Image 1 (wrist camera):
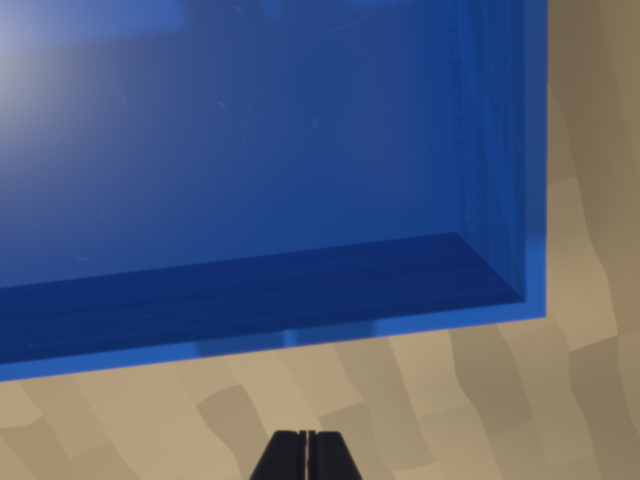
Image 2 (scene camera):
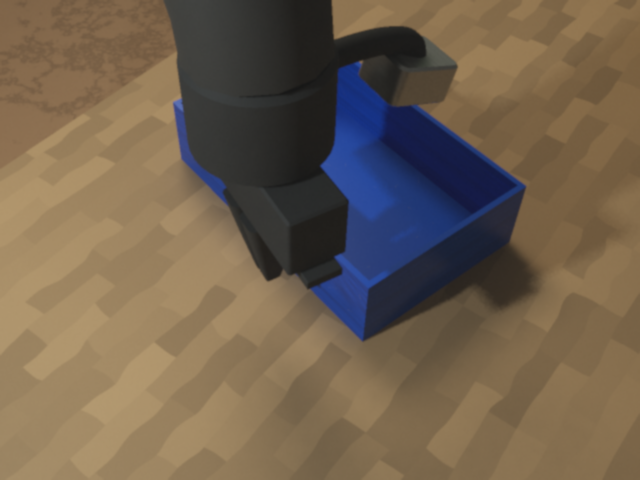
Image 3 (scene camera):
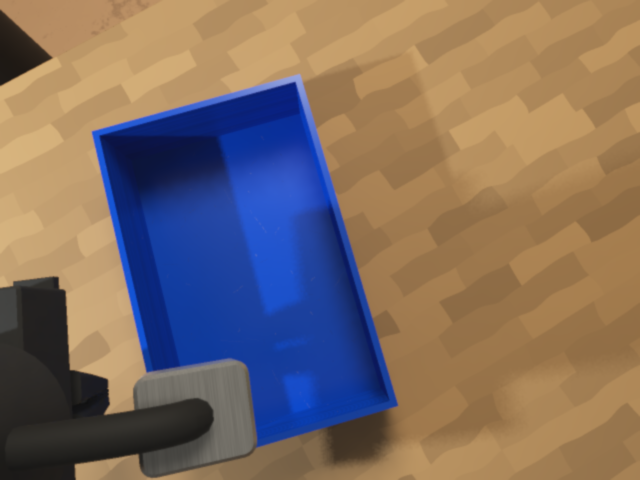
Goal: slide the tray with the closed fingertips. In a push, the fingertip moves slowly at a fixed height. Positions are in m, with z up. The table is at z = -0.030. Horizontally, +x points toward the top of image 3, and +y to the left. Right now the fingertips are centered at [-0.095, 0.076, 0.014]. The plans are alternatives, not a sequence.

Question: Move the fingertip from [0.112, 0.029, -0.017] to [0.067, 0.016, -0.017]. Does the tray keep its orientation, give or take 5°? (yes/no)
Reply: yes

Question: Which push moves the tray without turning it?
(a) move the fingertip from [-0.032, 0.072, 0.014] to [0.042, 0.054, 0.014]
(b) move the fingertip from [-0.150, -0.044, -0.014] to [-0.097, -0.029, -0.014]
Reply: (b)

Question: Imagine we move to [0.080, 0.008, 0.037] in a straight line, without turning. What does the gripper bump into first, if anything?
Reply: The tray

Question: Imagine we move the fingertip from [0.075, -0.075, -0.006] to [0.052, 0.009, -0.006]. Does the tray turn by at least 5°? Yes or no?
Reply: Yes

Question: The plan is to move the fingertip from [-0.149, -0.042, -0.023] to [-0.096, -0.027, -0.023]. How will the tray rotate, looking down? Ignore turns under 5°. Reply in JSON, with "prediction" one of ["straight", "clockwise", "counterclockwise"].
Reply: {"prediction": "straight"}

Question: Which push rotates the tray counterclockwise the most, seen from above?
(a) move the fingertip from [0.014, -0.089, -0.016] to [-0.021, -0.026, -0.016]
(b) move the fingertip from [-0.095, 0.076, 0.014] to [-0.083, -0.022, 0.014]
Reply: (b)

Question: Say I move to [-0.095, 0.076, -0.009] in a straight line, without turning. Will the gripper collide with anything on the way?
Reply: No.

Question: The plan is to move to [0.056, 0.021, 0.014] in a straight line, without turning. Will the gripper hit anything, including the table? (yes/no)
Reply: yes
